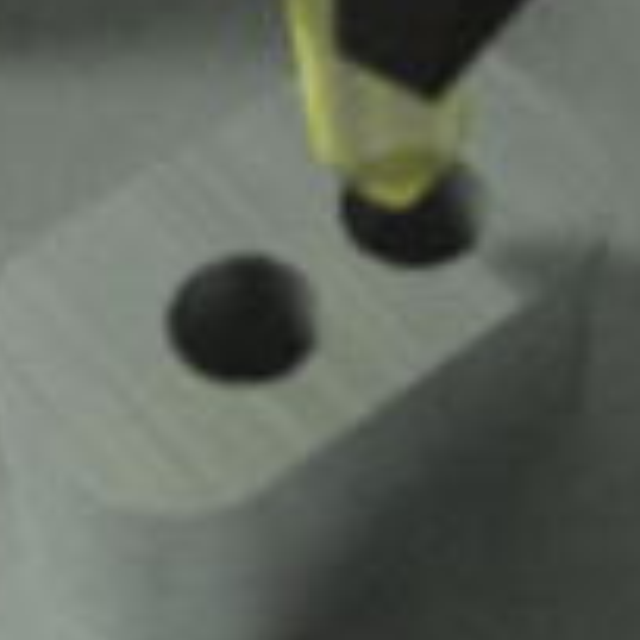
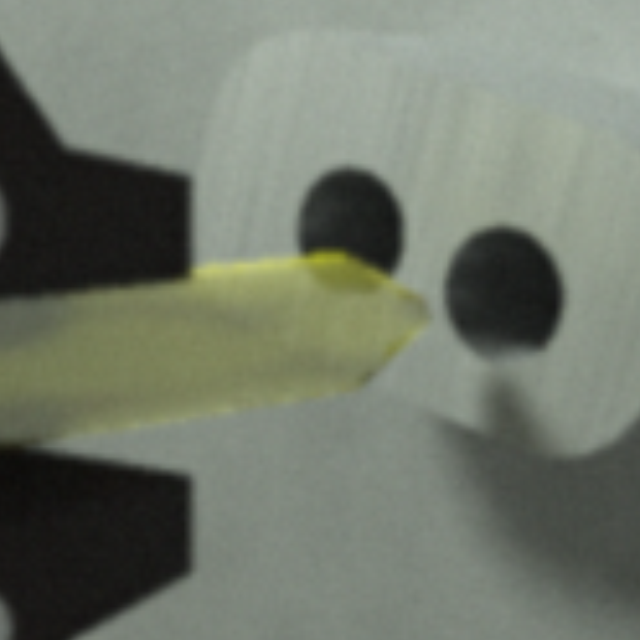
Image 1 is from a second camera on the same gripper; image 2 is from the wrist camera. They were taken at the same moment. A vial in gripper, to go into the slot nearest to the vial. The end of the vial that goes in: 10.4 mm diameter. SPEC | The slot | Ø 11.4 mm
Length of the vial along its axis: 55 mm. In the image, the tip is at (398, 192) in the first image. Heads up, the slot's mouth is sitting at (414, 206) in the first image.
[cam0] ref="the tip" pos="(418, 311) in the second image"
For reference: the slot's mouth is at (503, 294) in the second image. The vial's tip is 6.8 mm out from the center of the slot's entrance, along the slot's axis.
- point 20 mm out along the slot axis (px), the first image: (420, 28)
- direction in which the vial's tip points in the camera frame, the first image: [0.07, 0.41, 0.91]
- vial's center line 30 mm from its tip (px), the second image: (130, 350)
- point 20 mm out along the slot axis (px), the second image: (365, 319)
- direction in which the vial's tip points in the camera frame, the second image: [0.73, -0.01, 0.69]
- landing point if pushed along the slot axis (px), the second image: (462, 304)
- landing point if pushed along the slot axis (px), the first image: (396, 248)
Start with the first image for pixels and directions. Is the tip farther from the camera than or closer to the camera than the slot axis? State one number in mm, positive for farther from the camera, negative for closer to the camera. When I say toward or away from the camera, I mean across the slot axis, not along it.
-3.8
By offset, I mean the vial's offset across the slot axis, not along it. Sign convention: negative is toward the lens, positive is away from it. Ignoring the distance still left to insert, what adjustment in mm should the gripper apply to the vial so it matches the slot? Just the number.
3.8
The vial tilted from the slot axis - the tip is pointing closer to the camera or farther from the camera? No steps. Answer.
farther
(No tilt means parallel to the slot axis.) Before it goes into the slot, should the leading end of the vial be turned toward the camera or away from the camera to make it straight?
toward
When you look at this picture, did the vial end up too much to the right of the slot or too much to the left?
left
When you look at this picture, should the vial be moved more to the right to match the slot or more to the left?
right
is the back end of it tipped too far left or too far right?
left
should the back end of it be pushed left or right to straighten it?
right
